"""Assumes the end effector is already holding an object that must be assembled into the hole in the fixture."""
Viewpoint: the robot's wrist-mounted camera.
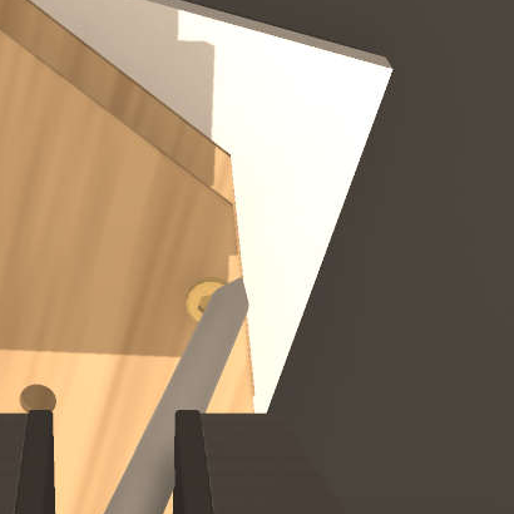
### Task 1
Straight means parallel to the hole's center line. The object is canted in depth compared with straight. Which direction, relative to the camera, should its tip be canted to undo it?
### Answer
Away from the camera
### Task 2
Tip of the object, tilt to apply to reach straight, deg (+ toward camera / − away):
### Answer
-2°
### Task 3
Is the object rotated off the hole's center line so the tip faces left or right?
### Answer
Right
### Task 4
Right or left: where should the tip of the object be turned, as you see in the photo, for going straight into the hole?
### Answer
left
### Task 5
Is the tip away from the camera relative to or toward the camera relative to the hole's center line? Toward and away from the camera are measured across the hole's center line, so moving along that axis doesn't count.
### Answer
Toward
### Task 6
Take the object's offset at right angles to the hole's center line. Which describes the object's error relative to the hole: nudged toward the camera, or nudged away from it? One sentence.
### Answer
It's nudged toward the camera.
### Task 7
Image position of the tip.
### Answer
(240, 280)
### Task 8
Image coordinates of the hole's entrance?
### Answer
(37, 400)
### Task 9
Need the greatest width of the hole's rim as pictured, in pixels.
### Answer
37
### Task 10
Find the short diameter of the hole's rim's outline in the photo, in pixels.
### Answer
32
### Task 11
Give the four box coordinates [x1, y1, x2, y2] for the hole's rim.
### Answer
[19, 384, 56, 416]
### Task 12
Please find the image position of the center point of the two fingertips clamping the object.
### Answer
(114, 486)
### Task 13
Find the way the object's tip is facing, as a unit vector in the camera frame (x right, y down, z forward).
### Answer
[0.28, -0.41, 0.87]
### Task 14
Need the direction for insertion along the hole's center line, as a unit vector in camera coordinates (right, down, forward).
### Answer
[0.08, -0.41, 0.91]
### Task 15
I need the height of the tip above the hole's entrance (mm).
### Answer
6.9
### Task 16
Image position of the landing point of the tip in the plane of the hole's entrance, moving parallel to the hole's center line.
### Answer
(239, 259)
